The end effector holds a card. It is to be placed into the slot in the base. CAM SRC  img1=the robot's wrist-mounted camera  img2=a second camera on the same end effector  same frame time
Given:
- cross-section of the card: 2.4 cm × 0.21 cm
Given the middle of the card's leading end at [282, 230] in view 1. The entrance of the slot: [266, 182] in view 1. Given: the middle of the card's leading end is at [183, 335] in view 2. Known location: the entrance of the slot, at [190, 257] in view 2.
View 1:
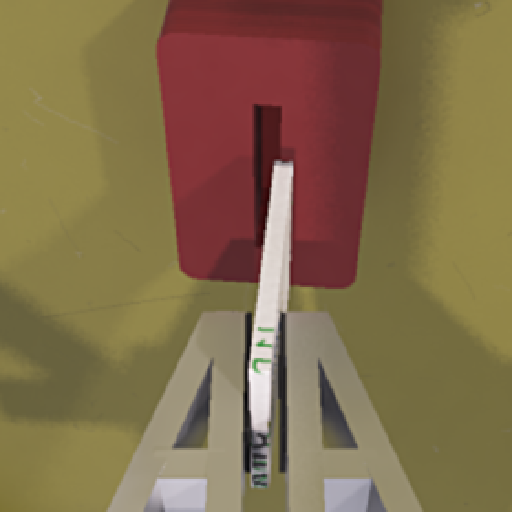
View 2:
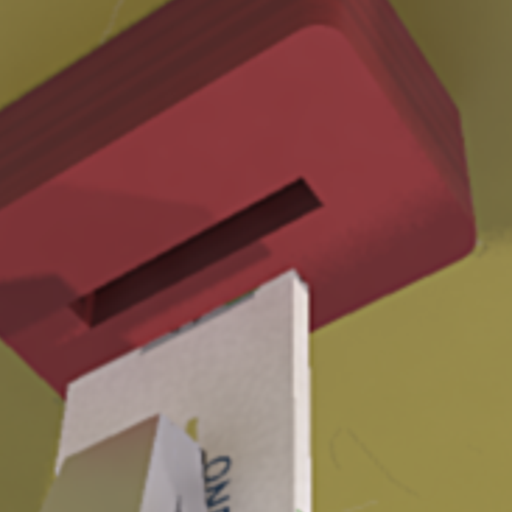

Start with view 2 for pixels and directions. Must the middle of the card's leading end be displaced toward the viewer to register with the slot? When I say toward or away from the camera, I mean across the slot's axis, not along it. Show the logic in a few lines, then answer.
View 2: leading end at [183, 335], slot at [190, 257]
View 1: leading end at [282, 230], slot at [266, 182]
Let g be the gap along the axis, d the offset away from view 2's camera, and s the offset to the right in view 2
s ≈ -0.1 mm
In view 2 it looks 6.8 mm out along the axis: 0.62 g + 0.78 d = 6.8
In view 1 it looks 2.9 mm across the axis (right is positive): 0.84 d + 0.55 s = 2.9
Solving: g = 6.5 mm, d = 3.5 mm
=> Yes

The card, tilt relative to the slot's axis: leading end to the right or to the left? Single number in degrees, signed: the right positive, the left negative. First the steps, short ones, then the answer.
Leading end at [183, 335]
10 mm back along its center line: [177, 416]
If it were straight, that would be at [177, 416]
The difference has a component of 0.2 px to the right
At about 12.12 px/mm, that's 0.2 / 12.12 = 0.0 mm
Its back end leans asin(0.0 / 10) = 0° that way
=> 0

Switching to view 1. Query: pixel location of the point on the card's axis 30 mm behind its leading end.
[261, 420]

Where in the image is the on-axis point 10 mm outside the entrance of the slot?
[259, 235]

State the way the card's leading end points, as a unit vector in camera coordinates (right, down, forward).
[0.09, -0.79, 0.61]

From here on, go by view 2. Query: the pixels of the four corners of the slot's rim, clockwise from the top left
[66, 304], [302, 176], [324, 205], [90, 329]

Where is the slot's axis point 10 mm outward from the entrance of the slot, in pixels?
[184, 332]

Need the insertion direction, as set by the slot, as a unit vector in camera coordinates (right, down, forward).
[0.05, -0.74, 0.67]

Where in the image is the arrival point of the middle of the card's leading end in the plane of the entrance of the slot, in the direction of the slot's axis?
[187, 287]

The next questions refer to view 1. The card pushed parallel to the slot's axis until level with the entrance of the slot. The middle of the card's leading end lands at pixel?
[286, 196]

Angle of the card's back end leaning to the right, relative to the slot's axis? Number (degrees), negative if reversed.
0
